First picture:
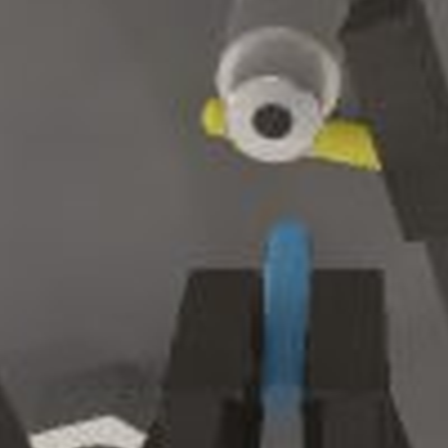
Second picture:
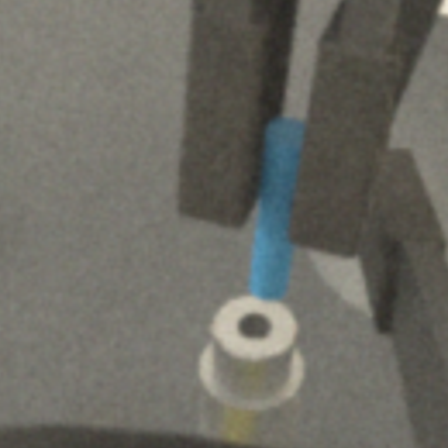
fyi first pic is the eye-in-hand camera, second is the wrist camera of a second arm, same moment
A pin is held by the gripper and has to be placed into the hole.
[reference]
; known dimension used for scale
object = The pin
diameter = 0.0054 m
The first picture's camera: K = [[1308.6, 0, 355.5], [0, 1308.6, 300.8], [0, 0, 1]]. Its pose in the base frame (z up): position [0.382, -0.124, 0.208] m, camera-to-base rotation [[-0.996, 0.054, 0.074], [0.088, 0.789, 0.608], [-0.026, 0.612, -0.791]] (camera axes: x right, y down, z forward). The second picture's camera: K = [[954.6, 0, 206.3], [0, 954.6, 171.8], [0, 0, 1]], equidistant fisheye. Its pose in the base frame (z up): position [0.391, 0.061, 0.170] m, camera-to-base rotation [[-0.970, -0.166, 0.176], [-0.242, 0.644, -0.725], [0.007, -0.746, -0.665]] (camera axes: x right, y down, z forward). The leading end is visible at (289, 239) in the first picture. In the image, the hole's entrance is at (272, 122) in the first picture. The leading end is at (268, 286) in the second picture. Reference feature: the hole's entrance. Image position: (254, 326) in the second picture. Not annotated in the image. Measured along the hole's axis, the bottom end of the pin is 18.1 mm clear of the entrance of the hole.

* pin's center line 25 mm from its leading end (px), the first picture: (285, 371)
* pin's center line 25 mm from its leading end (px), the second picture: (285, 159)
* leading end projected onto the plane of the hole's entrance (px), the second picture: (262, 363)
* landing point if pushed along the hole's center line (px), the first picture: (298, 165)

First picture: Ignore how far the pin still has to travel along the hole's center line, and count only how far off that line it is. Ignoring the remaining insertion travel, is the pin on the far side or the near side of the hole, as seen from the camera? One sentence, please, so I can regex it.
It is on the far side.

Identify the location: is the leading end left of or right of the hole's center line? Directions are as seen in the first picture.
right

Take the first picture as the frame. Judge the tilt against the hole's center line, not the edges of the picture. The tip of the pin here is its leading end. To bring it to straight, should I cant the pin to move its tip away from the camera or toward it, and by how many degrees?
Tip away from the camera, 2°

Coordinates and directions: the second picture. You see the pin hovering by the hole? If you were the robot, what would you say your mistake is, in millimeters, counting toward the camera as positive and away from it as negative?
+7 mm
